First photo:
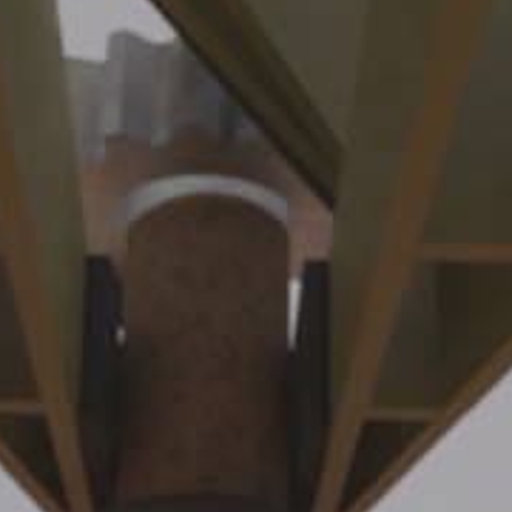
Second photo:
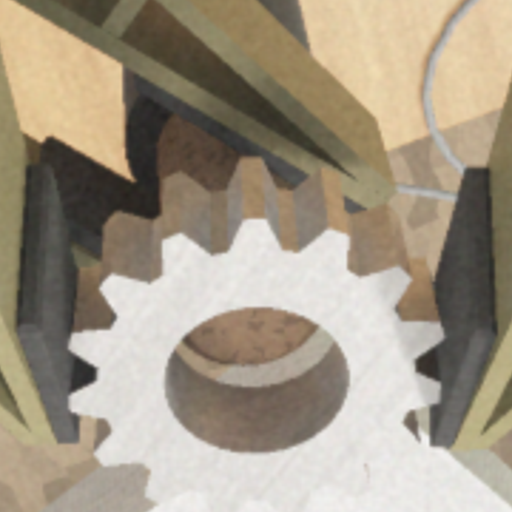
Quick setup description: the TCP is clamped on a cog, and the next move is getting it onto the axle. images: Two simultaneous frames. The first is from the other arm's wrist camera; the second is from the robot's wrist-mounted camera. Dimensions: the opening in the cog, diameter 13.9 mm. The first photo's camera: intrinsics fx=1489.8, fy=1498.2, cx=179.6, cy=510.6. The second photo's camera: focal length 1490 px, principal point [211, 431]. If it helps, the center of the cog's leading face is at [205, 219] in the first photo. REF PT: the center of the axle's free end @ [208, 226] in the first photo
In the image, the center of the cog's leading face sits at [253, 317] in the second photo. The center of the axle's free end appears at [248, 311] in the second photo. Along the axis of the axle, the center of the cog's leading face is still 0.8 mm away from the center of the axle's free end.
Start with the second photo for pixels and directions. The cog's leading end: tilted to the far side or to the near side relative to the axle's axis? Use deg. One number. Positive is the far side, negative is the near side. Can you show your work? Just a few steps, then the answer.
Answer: If it were straight, the cog would be seen about 37° from end-on
It's seen about 35° from end-on
Its rear end leans 37 - 35 = 2° to the near side, so its leading end points to the far side
Final answer: 2
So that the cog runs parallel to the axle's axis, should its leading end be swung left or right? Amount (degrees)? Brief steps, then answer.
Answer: Leading end at [253, 317]
10 mm back along its center line: [257, 396]
If it were straight, that would be at [263, 398]
The difference has a component of 6.1 px left
At about 13.59 px/mm, that's 6.1 / 13.59 = 0.4 mm
Its rear end leans asin(0.4 / 10) = 2° that way, so its leading end points right
Final answer: Left, 2°
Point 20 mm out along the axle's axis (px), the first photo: [212, 14]
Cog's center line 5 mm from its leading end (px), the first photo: [207, 162]
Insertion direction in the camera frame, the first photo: [-0.02, 0.94, -0.33]
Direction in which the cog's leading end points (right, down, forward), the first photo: [-0.04, 0.96, -0.28]
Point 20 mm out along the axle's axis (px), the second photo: [269, 483]
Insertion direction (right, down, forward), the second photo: [-0.06, -0.65, 0.76]
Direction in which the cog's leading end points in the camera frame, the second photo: [-0.01, -0.64, 0.77]
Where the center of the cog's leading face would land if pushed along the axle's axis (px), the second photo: [252, 311]
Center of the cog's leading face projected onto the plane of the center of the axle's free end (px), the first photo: [205, 228]
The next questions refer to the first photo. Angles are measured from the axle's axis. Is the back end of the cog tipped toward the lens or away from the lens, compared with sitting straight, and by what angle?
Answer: Toward the lens, 3°
